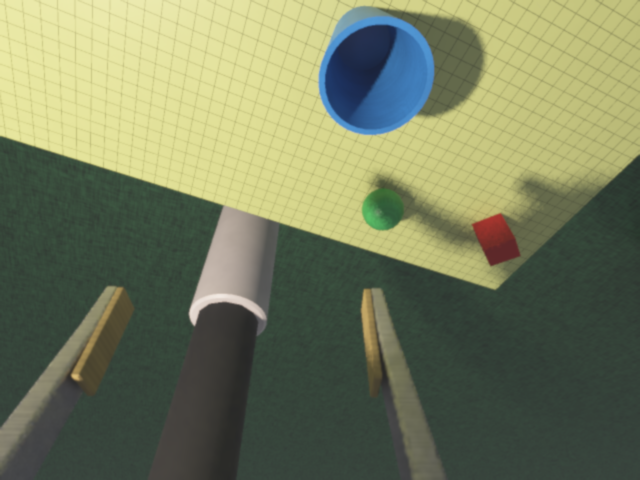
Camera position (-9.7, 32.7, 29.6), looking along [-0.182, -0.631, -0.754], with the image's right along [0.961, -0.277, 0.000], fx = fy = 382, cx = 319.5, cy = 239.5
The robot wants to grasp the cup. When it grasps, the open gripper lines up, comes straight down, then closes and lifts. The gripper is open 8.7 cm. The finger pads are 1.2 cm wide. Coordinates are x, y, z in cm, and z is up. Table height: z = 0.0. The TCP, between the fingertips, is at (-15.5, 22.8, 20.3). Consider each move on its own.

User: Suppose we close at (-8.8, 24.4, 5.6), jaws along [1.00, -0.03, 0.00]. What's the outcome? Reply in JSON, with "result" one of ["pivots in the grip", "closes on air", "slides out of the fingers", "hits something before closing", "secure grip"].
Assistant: {"result": "secure grip"}

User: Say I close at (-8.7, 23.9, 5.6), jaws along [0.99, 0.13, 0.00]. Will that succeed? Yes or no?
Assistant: Yes

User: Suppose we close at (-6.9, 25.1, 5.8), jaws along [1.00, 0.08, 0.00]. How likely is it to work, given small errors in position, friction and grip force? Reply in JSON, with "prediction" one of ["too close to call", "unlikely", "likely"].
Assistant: {"prediction": "unlikely"}

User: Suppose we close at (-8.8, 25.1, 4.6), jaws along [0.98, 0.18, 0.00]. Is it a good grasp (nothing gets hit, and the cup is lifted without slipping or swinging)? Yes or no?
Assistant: Yes

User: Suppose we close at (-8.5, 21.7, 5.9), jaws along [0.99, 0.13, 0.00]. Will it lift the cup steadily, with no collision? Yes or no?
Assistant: No

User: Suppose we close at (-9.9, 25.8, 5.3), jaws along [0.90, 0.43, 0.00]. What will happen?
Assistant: It's held firmly, and lifts cleanly.

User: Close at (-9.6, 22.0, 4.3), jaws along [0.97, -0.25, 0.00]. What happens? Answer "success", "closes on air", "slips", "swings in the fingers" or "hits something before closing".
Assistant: slips

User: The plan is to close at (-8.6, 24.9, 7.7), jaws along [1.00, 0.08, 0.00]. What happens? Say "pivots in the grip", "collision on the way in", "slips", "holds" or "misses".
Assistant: holds

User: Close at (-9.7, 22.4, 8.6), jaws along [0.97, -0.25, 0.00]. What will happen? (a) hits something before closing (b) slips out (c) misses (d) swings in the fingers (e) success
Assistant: c

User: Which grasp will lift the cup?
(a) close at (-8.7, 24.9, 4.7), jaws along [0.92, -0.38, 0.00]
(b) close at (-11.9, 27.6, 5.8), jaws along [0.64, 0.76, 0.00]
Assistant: (a)
